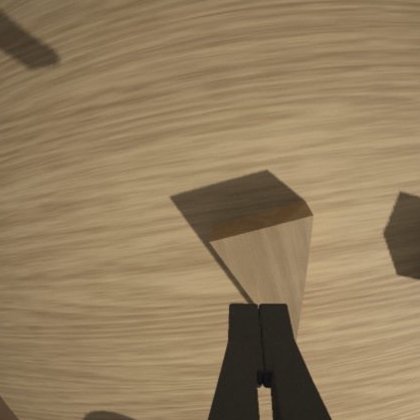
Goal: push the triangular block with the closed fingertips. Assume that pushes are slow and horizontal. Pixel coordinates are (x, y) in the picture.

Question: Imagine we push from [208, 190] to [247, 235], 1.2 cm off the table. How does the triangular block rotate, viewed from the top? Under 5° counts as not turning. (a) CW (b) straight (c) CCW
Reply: b
